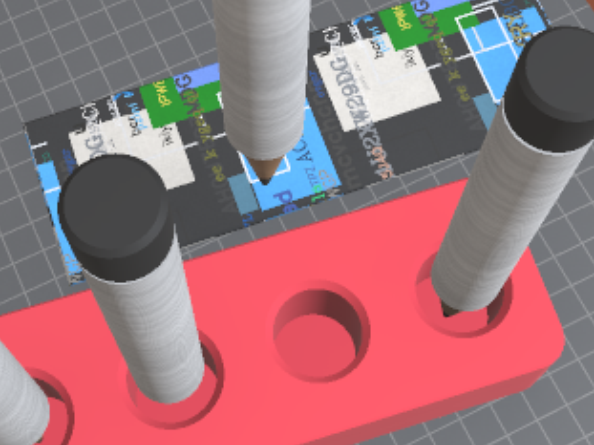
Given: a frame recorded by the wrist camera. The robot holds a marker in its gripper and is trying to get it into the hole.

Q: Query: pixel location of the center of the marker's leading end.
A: x=265, y=182

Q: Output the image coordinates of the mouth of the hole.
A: x=317, y=330

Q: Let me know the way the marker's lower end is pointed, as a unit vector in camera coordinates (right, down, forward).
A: [0.02, 0.41, 0.91]

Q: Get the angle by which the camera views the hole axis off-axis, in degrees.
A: 14°

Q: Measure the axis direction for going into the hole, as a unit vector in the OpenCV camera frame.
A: [0.01, 0.41, 0.91]

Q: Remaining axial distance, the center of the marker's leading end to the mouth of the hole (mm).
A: Unclear from nearly end-on: about 8 to 37 mm. A side view would help.

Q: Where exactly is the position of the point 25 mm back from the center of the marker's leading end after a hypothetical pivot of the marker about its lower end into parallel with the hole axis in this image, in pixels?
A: x=264, y=136

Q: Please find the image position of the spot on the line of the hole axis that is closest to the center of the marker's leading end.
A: x=321, y=304

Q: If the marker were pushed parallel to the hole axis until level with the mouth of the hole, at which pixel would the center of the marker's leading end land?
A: x=265, y=215

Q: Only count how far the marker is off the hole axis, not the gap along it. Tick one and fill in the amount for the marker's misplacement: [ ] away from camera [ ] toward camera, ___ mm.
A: Away from camera, 25.8 mm

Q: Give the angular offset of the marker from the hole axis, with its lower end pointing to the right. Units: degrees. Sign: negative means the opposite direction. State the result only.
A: 0

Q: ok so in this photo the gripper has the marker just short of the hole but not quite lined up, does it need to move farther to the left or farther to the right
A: farther to the right

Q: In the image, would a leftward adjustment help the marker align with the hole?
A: No

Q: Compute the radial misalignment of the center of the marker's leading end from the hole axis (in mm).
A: 29.0 mm
